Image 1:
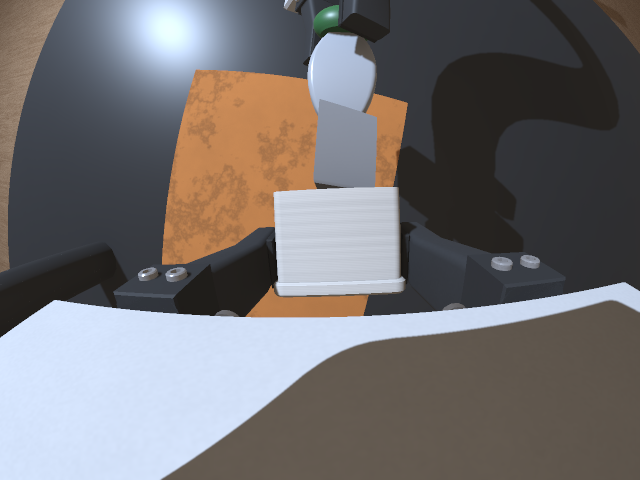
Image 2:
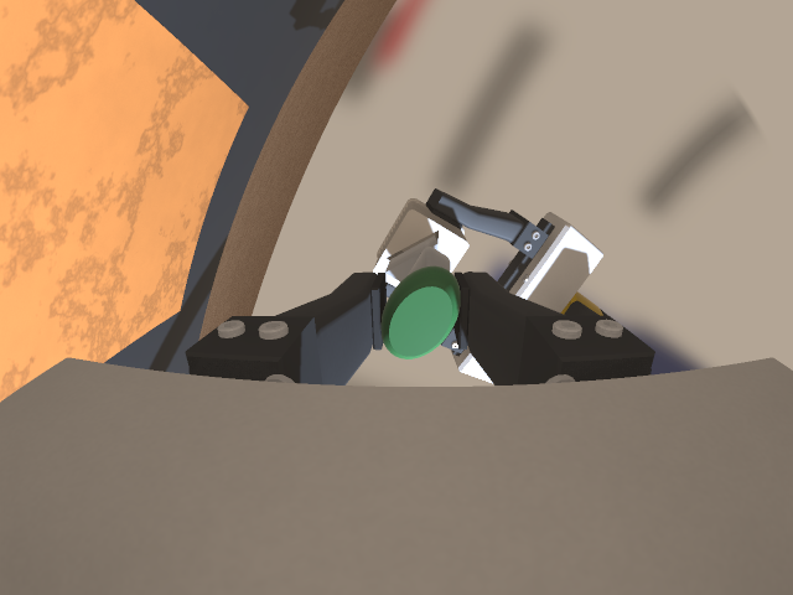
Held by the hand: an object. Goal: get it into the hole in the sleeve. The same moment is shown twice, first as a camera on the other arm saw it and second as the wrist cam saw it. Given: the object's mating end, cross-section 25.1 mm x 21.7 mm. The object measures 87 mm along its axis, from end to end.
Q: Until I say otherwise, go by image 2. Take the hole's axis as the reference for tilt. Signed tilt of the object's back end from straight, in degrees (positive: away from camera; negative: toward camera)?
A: -6.9°

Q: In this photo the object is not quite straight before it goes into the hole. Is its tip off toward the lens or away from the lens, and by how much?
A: Away from the lens, 6.9°

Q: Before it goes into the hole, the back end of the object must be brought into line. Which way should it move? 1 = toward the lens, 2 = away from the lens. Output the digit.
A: 2
